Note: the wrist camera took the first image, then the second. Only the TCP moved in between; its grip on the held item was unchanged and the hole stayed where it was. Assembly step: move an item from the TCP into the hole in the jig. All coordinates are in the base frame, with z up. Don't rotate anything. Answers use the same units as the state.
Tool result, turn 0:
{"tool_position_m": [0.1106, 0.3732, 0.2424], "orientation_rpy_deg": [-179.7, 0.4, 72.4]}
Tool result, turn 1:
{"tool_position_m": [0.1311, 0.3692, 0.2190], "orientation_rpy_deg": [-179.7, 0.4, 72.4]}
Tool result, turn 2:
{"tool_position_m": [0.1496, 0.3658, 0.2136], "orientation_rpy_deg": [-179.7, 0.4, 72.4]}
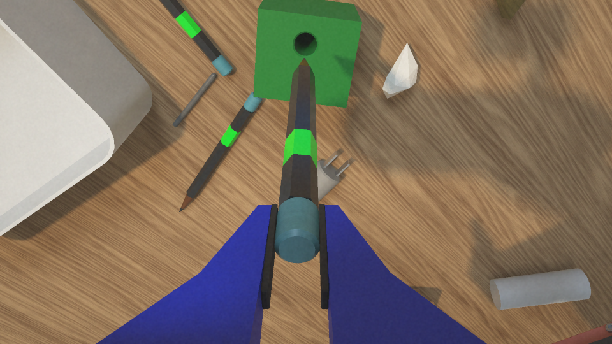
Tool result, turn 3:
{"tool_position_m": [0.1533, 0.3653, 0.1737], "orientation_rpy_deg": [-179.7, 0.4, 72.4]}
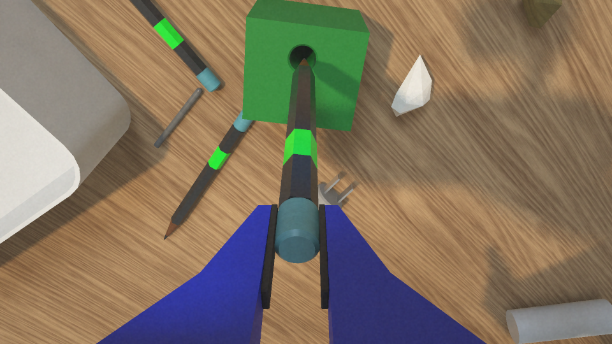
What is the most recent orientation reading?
[-179.7, 0.4, 72.4]

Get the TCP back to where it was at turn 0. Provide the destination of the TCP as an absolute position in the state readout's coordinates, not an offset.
[0.1106, 0.3732, 0.2424]

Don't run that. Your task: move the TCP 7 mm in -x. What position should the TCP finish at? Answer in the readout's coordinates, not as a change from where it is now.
[0.1463, 0.3653, 0.1737]
